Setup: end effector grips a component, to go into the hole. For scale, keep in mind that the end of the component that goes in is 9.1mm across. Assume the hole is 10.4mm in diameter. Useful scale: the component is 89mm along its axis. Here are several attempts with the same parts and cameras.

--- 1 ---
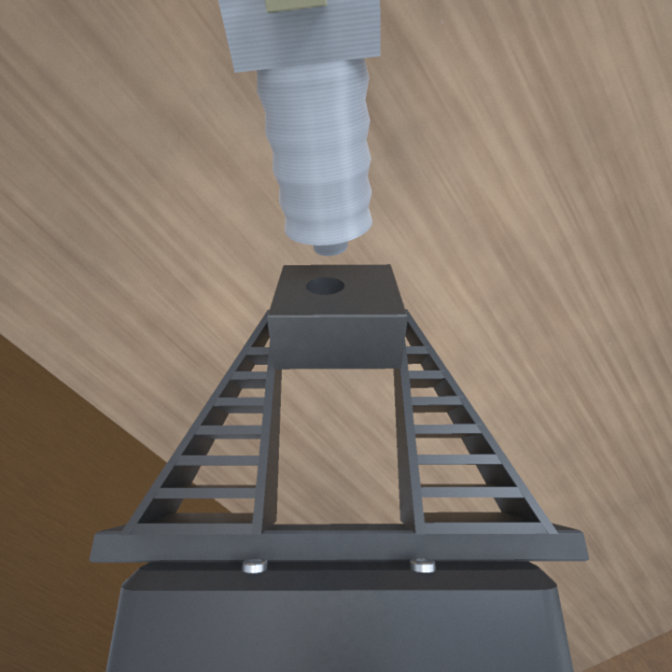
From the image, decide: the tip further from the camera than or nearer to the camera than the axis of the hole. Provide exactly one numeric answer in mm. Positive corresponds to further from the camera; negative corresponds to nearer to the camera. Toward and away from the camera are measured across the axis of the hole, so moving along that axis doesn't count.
3.1
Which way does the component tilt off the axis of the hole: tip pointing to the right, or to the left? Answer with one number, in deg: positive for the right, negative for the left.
5.0
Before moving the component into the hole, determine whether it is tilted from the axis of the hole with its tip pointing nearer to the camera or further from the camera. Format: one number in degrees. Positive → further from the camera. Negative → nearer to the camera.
7.5
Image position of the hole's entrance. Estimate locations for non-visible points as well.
(325, 285)
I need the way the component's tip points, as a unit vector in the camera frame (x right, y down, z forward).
[0.09, 0.74, 0.67]

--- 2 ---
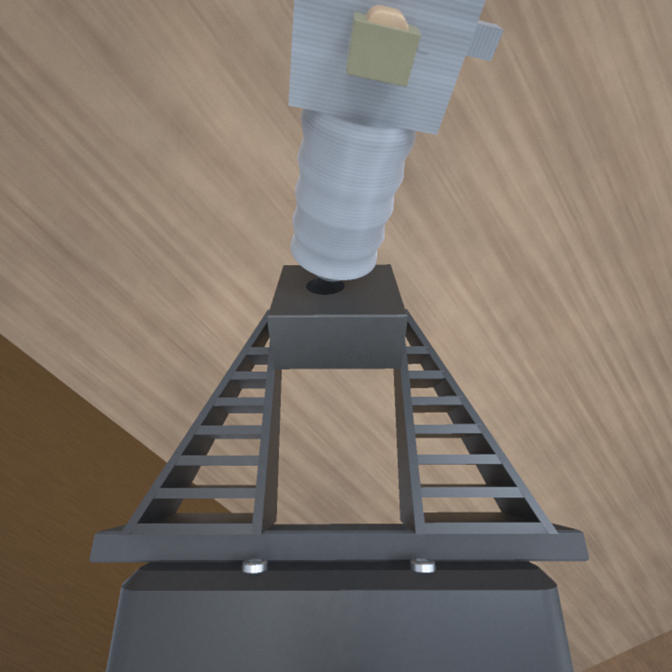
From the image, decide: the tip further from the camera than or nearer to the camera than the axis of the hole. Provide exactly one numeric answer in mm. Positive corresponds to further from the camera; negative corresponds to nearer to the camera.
0.6
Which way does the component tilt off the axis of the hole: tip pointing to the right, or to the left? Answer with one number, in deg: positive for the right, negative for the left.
-9.5
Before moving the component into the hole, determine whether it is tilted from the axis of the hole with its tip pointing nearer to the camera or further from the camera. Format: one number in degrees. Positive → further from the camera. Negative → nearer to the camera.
16.3
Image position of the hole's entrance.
(325, 285)
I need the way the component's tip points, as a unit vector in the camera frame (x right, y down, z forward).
[-0.17, 0.63, 0.76]

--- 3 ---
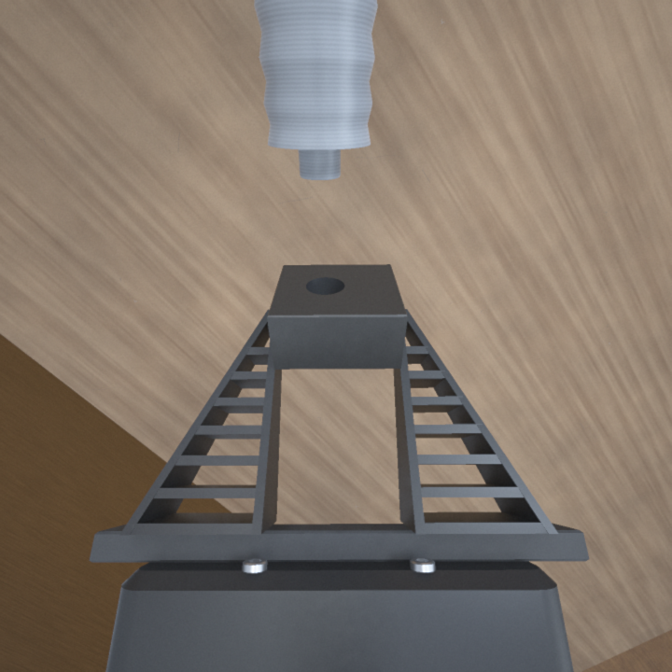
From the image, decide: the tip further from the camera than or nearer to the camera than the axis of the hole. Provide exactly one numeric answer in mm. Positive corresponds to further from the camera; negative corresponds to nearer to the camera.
-0.2
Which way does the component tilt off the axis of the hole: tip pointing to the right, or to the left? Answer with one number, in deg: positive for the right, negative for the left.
-0.4
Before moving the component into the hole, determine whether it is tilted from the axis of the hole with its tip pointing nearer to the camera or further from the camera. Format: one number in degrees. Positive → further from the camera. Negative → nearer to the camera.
-0.2
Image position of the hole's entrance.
(325, 285)
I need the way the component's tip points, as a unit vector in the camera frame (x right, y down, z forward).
[0.00, 0.83, 0.56]
